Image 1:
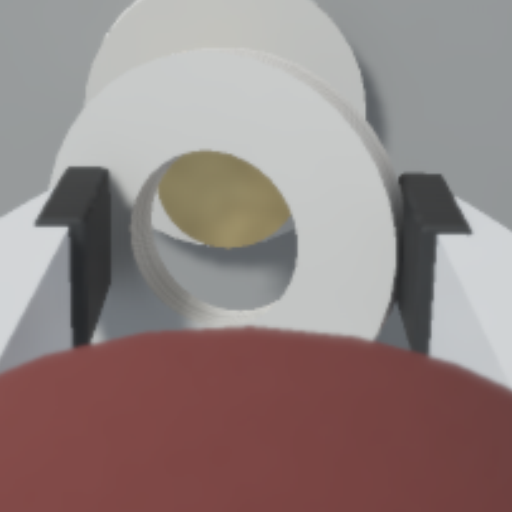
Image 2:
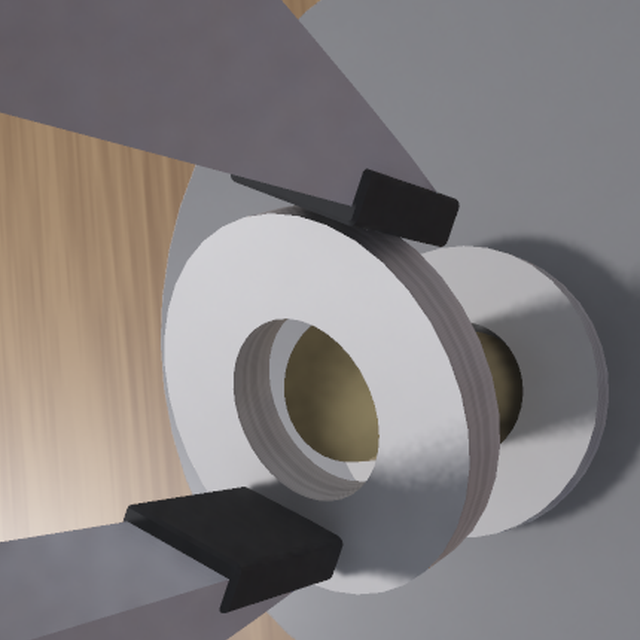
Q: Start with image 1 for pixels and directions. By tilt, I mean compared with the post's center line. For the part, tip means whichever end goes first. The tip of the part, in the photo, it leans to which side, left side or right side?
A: right

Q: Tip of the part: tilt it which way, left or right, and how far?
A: 22.1° to the left

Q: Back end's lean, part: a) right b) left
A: b

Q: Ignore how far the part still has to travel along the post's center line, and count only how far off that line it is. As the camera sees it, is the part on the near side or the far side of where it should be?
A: the far side

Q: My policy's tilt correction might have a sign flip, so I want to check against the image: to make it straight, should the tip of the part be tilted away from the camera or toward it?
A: The tip should be tilted toward the camera.

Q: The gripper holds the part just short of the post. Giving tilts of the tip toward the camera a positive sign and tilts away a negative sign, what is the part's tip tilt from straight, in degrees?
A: -6.5°

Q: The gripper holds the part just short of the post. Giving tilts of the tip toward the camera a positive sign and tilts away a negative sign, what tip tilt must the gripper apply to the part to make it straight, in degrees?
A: +6.5°
